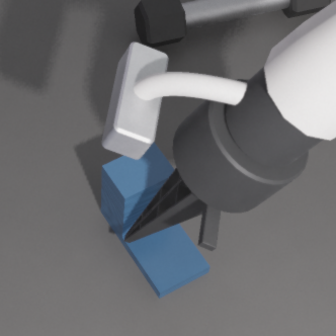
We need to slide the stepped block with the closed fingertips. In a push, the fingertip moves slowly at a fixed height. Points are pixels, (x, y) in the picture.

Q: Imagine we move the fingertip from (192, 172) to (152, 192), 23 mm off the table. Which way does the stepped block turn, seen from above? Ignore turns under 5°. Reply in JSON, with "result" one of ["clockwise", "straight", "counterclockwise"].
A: {"result": "counterclockwise"}
